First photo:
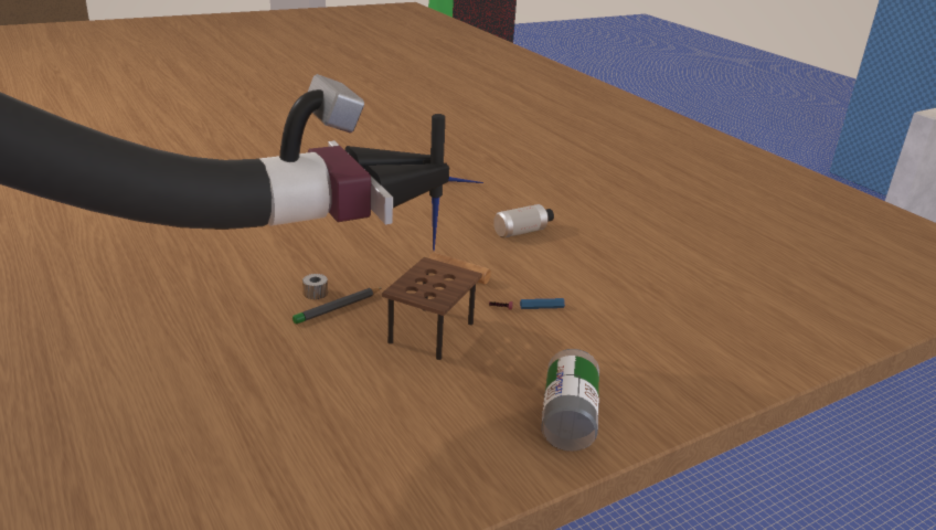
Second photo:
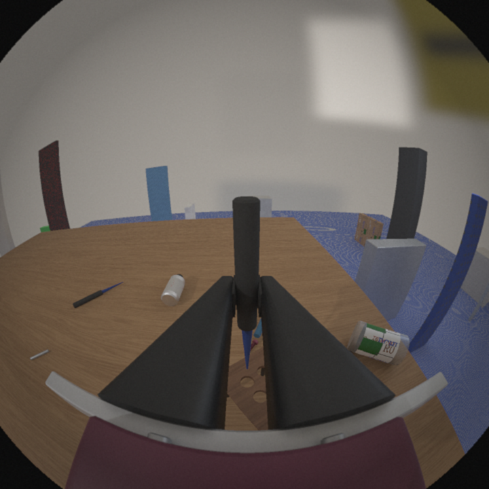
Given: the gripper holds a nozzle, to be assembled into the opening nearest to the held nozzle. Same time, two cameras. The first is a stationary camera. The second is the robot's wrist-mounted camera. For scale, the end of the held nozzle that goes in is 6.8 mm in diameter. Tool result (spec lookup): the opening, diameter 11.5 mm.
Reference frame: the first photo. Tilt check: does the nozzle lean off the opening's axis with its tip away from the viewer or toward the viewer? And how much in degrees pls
Toward, 0.3°
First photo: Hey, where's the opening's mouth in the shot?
[431, 272]
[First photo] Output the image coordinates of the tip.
[433, 250]
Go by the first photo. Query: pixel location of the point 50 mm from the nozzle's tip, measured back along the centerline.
[435, 196]
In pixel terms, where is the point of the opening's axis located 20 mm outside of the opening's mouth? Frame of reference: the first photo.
[431, 251]
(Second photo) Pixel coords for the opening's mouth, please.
[247, 381]
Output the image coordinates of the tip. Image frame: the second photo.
[247, 368]
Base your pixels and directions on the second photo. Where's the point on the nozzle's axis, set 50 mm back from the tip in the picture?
[247, 326]
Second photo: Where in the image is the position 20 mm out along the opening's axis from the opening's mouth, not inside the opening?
[247, 370]
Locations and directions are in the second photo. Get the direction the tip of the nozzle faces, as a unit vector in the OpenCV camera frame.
[0.01, 0.92, 0.40]
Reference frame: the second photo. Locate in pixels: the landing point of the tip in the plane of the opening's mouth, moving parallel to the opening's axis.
[247, 379]
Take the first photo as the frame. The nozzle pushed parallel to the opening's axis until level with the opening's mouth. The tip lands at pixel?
[432, 271]
